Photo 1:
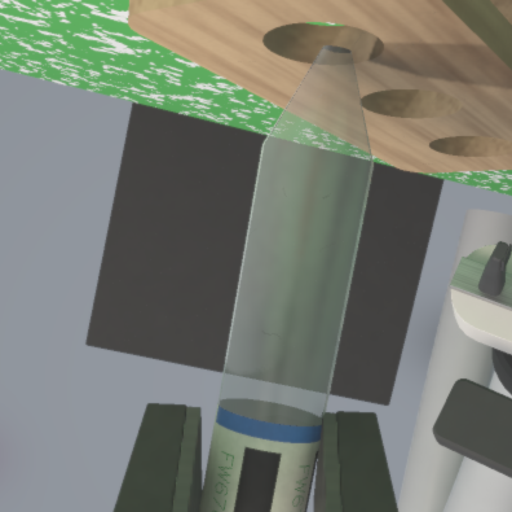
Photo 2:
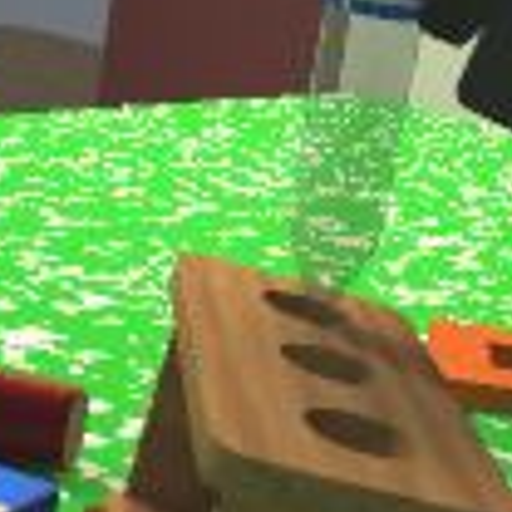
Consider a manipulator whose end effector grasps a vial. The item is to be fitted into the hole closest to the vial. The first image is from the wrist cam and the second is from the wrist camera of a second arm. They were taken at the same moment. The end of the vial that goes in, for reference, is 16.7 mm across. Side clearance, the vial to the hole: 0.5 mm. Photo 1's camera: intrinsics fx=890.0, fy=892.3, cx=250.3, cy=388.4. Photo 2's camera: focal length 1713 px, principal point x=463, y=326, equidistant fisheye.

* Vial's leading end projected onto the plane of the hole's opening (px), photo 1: x=337, y=46
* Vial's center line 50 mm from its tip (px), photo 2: x=370, y=35
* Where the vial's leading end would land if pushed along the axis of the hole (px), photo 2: x=318, y=314
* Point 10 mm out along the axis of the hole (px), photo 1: x=317, y=114

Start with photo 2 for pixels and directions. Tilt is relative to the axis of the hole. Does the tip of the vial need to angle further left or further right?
Further left

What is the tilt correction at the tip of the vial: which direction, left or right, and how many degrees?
Left, 7.5°
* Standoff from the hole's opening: 0 mm

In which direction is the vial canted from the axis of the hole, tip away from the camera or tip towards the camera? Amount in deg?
Away, 4.7°
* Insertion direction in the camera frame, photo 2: [-0.32, 0.92, 0.22]
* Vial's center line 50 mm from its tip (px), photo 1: x=275, y=384

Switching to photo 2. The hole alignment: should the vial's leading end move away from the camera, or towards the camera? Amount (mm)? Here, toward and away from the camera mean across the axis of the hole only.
Away, 1 mm

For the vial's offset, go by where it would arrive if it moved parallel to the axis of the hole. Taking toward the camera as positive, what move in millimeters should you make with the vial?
-1 mm
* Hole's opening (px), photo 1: x=323, y=45
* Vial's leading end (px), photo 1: x=337, y=49
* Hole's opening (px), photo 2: x=308, y=309
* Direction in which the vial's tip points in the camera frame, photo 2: [-0.19, 0.93, 0.31]
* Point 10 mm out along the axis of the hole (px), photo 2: x=325, y=257
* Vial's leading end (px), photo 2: x=319, y=311
